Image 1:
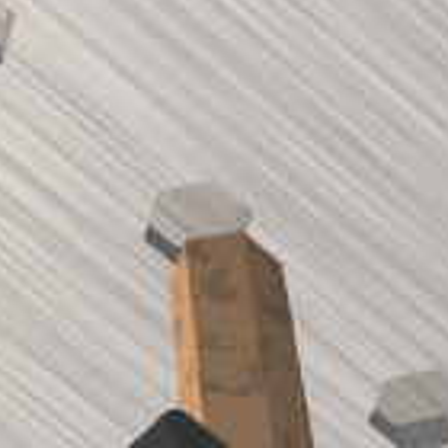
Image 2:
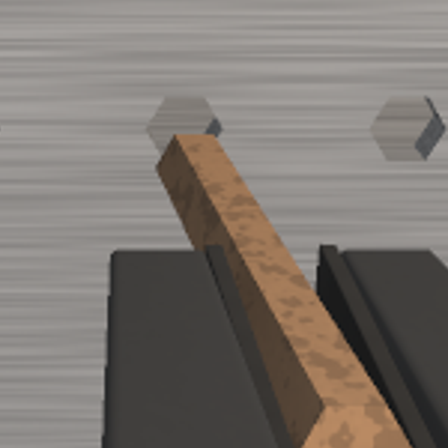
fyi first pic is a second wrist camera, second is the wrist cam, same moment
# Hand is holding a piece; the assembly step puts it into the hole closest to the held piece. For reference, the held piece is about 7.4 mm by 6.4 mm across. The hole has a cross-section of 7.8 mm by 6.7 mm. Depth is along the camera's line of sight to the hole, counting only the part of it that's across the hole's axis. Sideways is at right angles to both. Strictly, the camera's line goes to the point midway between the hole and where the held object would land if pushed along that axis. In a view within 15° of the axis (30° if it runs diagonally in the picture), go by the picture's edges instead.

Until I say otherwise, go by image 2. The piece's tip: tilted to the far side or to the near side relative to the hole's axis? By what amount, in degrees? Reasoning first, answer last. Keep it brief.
If it were straight, the piece would be seen about 33° from end-on
It's seen about 26° from end-on
Its back end leans 33 - 26 = 7° to the near side, so its tip points to the far side
Answer: 7° to the far side
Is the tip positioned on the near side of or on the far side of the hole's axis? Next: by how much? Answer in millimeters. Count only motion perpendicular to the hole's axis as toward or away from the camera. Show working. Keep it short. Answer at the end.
Image 2: tip at (194, 167), hole at (184, 129)
Image 1: tip at (225, 272), hole at (197, 225)
Let g be the gap along the axis, d the offset away from image 2's camera, and s the offset to the right in image 2
s ≈ -0.6 mm
In image 2 it looks 3.4 mm out along the axis: 0.52 g + 0.85 d = 3.4
In image 1 it looks 3.1 mm out along the axis: 0.61 g - 0.65 d - 0.45 s = 3.1
Solving: g = 5.4 mm, d = 0.7 mm
Answer: 0.7 mm to the far side
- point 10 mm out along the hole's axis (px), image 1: (226, 326)
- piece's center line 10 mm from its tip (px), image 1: (241, 395)
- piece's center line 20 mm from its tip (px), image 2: (256, 280)
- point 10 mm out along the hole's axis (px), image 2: (209, 187)
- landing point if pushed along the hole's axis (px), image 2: (181, 137)
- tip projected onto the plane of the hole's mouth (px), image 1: (210, 220)
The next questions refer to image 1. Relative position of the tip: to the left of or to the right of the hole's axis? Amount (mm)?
0.9 mm right
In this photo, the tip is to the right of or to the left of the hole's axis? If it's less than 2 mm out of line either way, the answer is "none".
none
